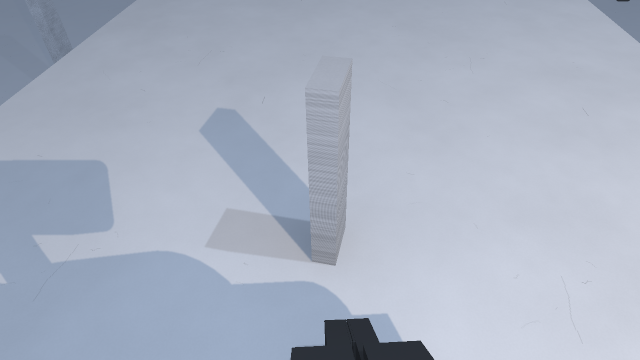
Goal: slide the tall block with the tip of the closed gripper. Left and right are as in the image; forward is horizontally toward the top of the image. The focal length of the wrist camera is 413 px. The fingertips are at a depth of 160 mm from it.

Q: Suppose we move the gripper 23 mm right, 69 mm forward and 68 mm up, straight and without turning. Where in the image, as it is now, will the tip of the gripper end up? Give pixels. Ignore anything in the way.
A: [401, 86]

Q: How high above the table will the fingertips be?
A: 87 mm

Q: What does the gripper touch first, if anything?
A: Nothing

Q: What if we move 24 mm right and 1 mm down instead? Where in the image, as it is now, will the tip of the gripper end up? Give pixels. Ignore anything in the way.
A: [407, 332]

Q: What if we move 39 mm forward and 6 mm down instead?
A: [342, 261]

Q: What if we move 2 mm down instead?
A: [346, 334]

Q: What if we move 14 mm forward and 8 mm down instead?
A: [344, 310]
